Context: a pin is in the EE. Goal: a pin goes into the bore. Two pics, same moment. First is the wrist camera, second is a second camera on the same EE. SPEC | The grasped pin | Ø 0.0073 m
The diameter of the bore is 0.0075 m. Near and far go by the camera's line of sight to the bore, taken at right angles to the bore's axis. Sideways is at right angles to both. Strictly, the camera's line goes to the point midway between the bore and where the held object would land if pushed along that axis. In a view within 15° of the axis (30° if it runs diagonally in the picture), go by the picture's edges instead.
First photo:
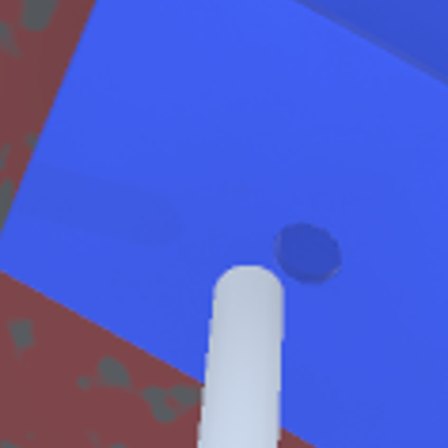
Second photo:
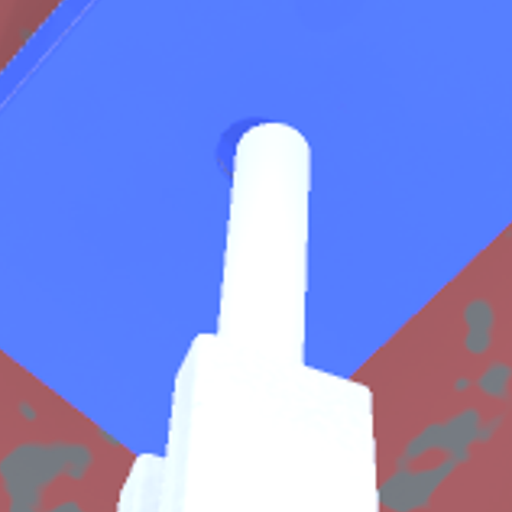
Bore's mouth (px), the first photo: [306, 255]
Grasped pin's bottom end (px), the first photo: [248, 294]
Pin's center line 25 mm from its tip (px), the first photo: [238, 436]
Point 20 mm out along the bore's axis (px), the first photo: [257, 349]
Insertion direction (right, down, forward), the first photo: [0.35, -0.57, 0.74]
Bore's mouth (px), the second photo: [253, 153]
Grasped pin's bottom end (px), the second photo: [272, 155]
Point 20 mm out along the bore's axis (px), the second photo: [262, 220]
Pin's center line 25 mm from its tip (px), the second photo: [262, 307]
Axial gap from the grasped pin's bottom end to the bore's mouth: 10.6 mm
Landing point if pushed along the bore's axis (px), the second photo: [267, 123]
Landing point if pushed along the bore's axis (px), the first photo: [275, 248]

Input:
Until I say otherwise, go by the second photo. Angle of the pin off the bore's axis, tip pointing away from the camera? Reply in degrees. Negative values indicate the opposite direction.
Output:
-12

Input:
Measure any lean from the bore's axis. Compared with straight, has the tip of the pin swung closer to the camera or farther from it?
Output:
closer

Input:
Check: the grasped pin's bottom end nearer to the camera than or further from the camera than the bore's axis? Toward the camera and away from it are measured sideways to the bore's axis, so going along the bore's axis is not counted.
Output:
Nearer

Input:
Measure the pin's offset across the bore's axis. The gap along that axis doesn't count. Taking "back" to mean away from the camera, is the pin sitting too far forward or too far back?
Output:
too far forward

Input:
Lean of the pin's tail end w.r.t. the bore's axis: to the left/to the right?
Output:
Left

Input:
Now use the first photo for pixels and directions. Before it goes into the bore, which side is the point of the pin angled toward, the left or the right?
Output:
It's angled toward the left.
